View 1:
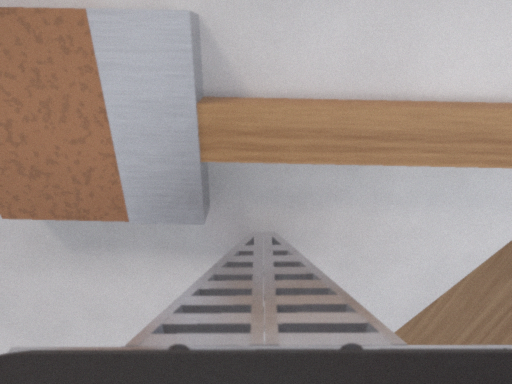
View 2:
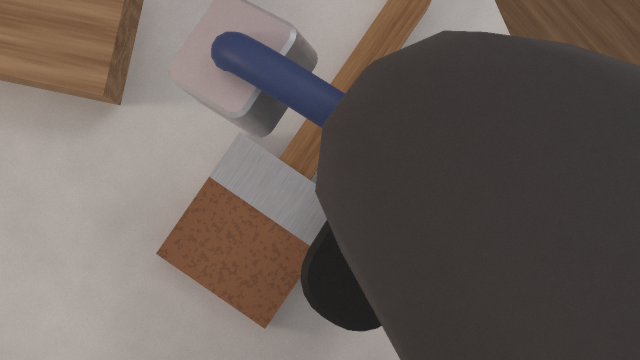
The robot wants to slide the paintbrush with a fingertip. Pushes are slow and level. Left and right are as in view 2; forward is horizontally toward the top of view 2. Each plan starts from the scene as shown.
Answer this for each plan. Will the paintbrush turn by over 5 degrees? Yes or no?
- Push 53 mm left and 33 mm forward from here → Yes
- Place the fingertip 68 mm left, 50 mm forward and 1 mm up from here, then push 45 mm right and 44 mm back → Yes
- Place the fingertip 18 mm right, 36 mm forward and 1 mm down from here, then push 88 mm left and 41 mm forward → Yes
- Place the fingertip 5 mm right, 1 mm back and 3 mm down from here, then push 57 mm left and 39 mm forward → Yes
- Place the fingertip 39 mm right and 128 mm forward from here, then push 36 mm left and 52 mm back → No
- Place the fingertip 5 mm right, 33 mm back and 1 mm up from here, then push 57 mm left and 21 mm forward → Yes
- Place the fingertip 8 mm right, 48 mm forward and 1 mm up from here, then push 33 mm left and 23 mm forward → Yes
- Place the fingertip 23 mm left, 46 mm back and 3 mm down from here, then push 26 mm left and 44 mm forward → No
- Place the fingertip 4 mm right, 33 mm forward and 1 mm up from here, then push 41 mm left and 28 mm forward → Yes
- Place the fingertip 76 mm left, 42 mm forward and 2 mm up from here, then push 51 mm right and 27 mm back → Yes
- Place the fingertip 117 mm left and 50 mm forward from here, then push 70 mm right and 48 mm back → No
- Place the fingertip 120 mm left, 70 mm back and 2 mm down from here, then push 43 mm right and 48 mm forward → No
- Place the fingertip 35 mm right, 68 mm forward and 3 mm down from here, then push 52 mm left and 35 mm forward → Yes
